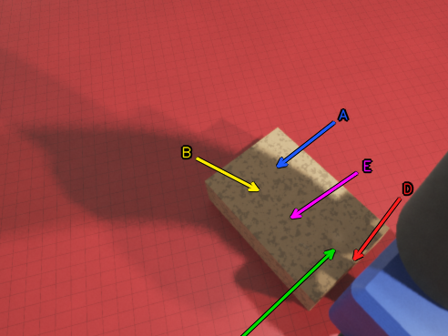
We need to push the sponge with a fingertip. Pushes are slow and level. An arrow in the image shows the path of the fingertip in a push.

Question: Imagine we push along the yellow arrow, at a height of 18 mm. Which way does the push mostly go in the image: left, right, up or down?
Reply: right

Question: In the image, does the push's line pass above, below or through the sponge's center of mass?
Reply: Through it

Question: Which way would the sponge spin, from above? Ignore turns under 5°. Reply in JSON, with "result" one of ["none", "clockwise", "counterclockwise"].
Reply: {"result": "none"}
